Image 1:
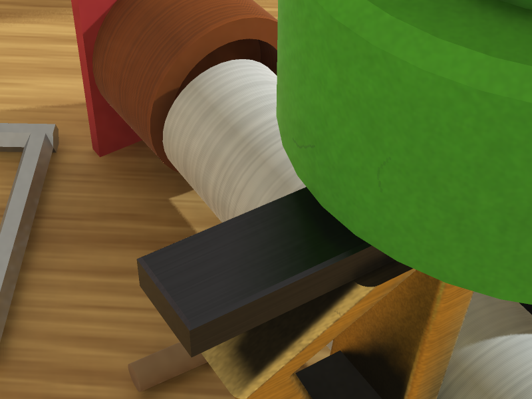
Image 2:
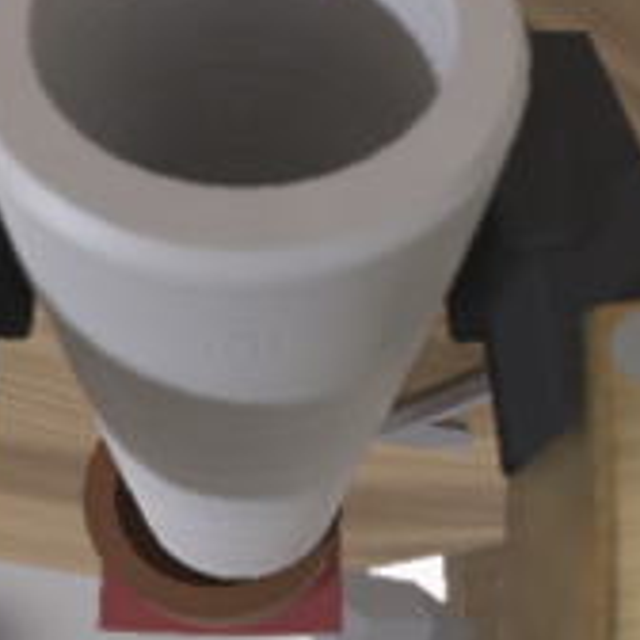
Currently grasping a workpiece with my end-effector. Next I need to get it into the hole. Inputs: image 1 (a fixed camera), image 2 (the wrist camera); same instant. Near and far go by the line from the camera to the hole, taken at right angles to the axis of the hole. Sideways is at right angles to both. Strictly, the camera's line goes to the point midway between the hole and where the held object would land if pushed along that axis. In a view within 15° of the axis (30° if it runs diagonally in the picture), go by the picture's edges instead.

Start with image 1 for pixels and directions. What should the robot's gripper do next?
Shift the workpiece 4.4 mm toward the top of the picture and 2.0 mm to the far side. Then push it straight in.

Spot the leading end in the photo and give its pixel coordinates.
(223, 118)

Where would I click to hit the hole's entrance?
(230, 100)

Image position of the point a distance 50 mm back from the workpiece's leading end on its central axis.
(343, 245)

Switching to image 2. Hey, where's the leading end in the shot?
(239, 484)

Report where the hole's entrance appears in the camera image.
(211, 494)

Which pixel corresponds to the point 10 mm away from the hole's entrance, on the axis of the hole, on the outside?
(207, 482)

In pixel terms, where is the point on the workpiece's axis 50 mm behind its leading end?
(239, 390)

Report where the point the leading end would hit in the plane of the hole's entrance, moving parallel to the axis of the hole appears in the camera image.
(240, 489)

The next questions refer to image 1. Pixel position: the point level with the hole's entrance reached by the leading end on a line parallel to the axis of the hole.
(213, 109)
